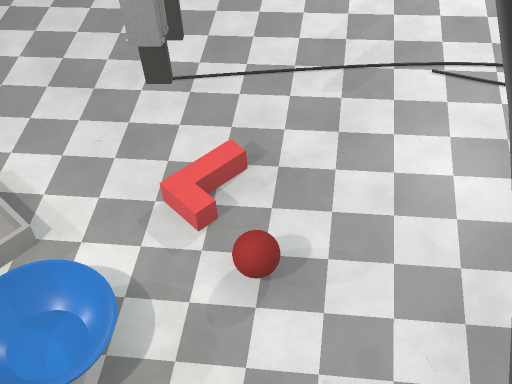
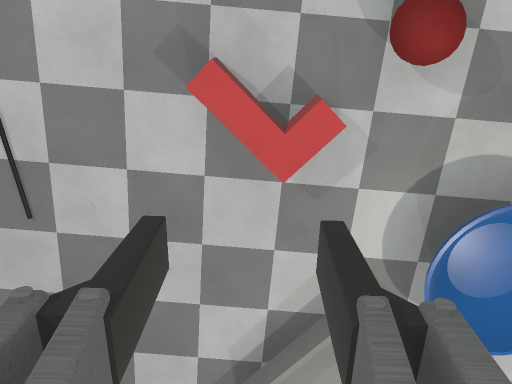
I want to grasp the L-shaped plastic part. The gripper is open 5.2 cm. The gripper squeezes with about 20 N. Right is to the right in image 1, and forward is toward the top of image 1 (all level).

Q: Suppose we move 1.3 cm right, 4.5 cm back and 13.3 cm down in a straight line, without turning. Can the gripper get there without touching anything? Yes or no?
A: No
